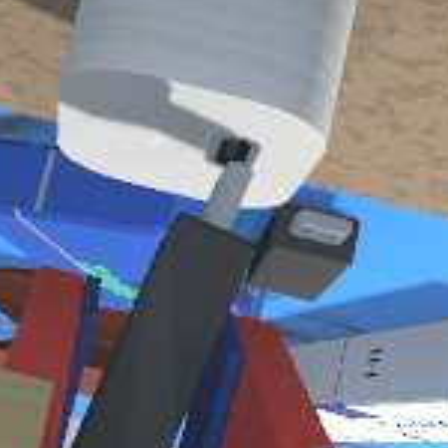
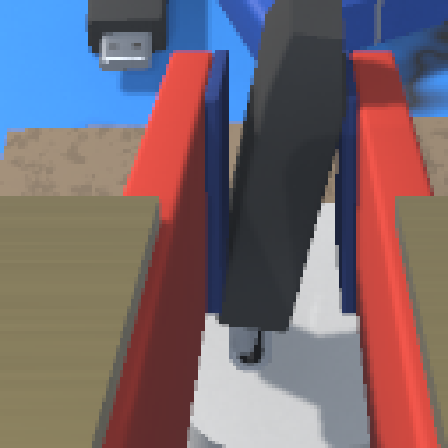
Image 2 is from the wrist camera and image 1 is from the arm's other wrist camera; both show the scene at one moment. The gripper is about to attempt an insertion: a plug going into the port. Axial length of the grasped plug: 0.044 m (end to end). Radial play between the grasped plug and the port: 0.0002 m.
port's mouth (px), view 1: [232, 153]
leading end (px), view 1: [235, 174]
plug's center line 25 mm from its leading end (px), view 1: [130, 420]
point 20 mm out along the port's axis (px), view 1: [185, 357]
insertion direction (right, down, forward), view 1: [0.23, -0.95, 0.21]
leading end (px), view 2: [243, 322]
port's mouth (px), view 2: [250, 329]
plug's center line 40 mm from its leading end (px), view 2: [309, 40]
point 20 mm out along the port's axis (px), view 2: [246, 202]
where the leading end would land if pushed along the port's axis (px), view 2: [244, 335]
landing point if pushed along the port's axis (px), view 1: [240, 152]
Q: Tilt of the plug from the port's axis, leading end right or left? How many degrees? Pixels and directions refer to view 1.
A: right, 10°
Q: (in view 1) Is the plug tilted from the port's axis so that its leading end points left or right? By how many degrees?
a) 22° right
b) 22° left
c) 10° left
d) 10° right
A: d
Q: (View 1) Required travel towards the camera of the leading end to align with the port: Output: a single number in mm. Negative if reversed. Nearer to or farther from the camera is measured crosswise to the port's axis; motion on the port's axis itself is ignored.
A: -0.6
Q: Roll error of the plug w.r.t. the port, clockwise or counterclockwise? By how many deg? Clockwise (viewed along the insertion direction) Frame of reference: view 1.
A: clockwise, 2°
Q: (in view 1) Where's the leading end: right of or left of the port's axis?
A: right
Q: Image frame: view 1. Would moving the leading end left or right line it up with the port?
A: left
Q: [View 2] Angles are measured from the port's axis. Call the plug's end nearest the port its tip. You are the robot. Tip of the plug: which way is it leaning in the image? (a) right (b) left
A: b
